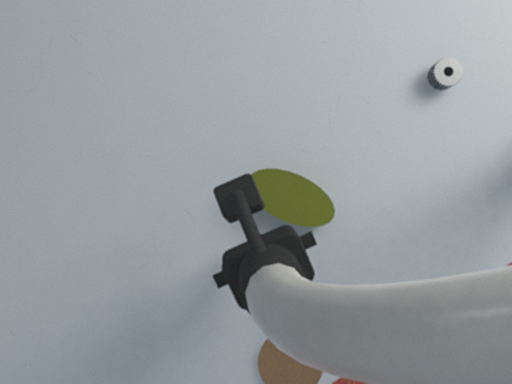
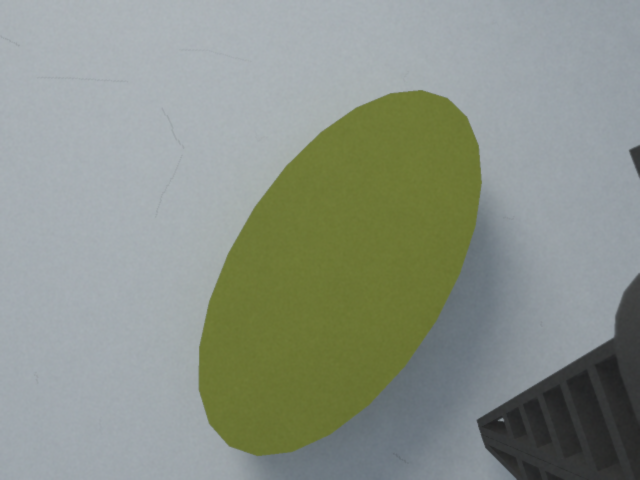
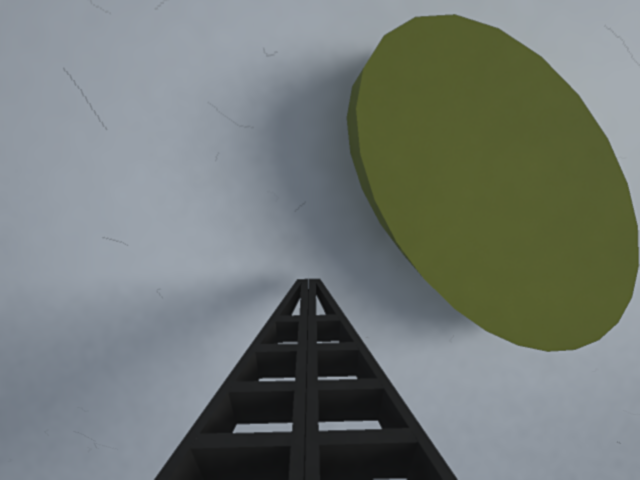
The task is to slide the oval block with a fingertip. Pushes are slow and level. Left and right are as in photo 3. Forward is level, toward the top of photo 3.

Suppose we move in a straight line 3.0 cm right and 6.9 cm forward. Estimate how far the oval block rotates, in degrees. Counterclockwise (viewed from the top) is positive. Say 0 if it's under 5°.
-28

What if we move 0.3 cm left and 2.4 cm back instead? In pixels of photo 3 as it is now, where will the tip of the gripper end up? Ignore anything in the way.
[303, 338]
